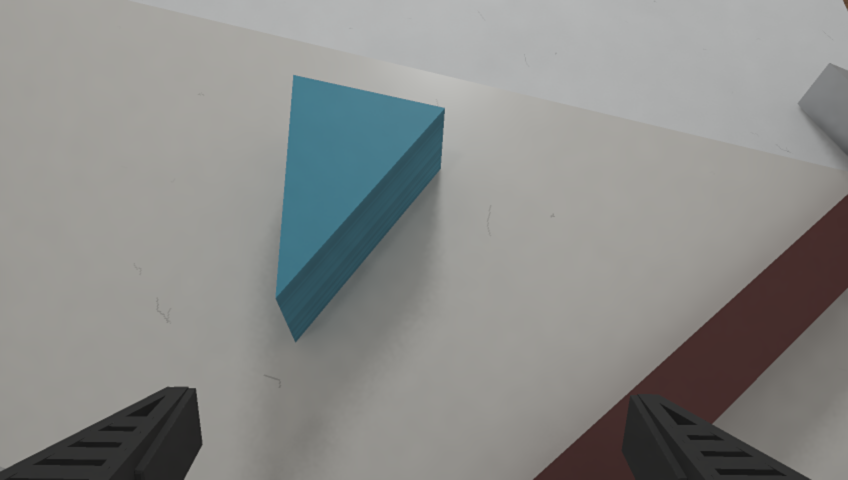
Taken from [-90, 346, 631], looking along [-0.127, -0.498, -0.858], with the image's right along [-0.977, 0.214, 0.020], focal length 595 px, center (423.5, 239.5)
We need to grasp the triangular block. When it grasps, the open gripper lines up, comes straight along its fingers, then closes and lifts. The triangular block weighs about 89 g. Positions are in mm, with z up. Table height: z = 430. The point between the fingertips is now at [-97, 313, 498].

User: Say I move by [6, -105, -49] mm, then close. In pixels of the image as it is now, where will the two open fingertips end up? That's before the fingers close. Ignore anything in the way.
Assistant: [216, 177] and [465, 182]

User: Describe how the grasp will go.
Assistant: It's held firmly, and lifts cleanly.

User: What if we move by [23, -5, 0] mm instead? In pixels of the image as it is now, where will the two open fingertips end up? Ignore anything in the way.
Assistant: [93, 413] and [520, 420]

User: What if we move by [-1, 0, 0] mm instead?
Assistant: [204, 414] and [629, 421]
